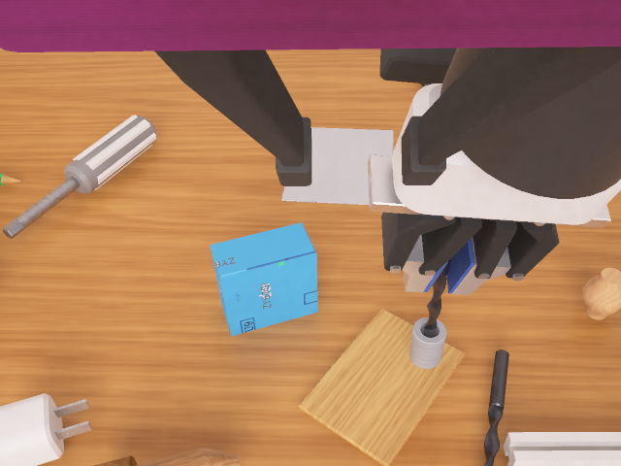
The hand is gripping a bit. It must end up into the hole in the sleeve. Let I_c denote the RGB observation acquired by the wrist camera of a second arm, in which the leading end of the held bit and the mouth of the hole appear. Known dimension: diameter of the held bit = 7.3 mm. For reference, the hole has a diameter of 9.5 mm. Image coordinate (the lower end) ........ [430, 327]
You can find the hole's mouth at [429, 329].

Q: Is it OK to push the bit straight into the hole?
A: Yes. It's lined up and straight, so guide it straight in.
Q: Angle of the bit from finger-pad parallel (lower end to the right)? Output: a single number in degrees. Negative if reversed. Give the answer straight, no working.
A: 7
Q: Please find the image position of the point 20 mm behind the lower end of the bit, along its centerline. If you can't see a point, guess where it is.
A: [434, 302]
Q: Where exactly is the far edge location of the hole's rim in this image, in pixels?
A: [431, 322]
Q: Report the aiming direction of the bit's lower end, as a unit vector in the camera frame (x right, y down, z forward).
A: [0.02, 0.72, 0.69]
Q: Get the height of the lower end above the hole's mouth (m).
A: 0.0012
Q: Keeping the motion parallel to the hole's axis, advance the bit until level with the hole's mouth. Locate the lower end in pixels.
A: [429, 328]
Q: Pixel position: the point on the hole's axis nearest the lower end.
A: [430, 328]
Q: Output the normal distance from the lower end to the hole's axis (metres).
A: 0.0007
